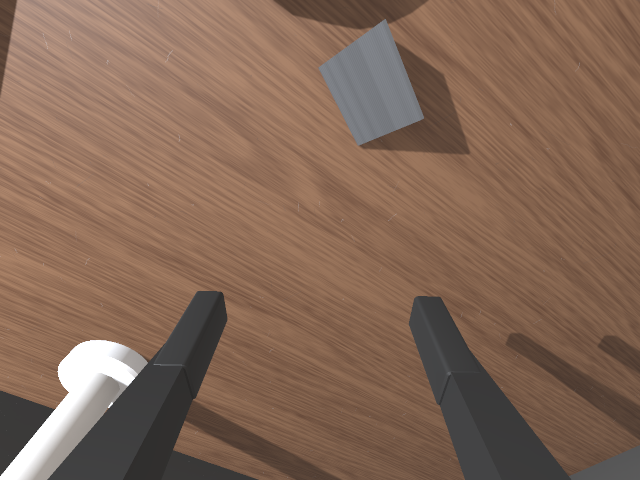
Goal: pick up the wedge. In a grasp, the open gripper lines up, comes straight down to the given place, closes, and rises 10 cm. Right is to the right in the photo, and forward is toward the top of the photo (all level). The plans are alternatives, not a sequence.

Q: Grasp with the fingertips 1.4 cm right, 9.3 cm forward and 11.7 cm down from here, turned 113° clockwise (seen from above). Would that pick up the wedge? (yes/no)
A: no

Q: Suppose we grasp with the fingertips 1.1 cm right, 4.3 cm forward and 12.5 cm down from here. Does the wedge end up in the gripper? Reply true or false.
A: false

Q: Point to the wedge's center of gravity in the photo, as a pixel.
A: (376, 86)
